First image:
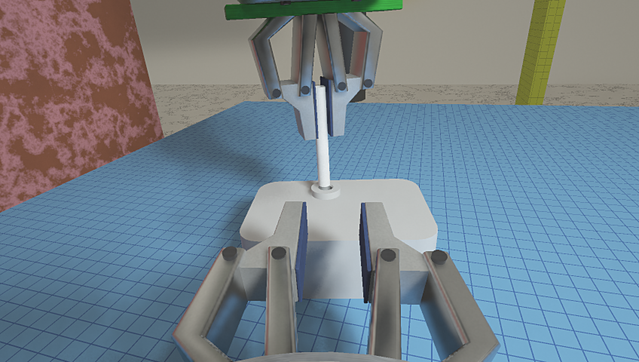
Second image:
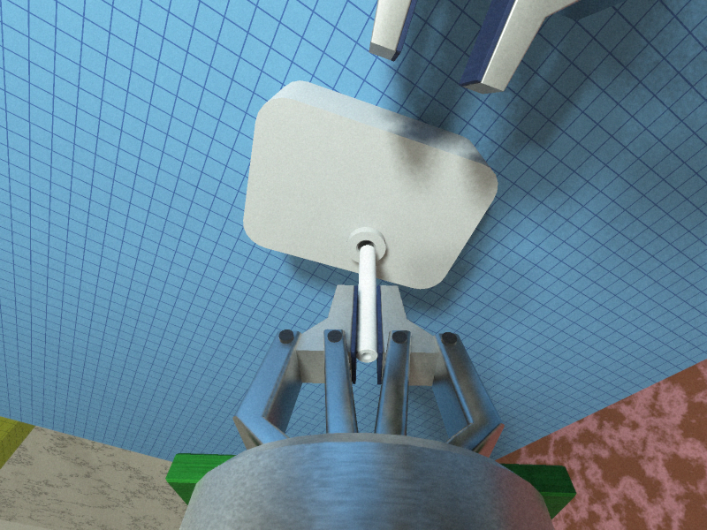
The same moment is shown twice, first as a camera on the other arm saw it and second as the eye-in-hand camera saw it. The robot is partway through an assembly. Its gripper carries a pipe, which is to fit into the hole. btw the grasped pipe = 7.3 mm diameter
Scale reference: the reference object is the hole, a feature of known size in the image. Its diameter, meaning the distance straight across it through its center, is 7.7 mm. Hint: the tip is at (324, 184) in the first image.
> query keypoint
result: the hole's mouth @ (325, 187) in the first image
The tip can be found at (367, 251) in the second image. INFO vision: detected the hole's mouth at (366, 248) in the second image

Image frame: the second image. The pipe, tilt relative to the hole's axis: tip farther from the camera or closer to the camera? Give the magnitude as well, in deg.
0.0 degrees
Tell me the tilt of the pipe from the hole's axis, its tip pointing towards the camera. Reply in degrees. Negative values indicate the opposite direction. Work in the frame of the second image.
0.0
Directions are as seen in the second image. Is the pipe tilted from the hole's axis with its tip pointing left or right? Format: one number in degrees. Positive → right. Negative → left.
-0.4
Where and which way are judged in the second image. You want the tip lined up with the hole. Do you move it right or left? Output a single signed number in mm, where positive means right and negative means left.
-1
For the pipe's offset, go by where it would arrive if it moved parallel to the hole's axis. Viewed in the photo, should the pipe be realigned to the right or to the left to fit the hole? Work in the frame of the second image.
Left
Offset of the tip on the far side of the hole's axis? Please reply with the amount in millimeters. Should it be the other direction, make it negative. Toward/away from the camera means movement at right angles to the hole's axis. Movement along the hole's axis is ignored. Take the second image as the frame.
+1
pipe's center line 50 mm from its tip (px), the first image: (319, 103)
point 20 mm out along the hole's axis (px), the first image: (324, 156)
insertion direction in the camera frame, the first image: [0.05, 0.91, 0.42]
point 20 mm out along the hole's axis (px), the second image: (365, 275)
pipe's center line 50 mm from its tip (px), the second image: (366, 333)
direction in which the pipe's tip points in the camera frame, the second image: [0.04, -0.60, 0.80]
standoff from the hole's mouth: 2 mm
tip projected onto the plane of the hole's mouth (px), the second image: (367, 249)
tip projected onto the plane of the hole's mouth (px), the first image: (324, 186)
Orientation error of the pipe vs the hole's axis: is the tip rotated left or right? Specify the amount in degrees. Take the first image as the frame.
right, 0.4 degrees
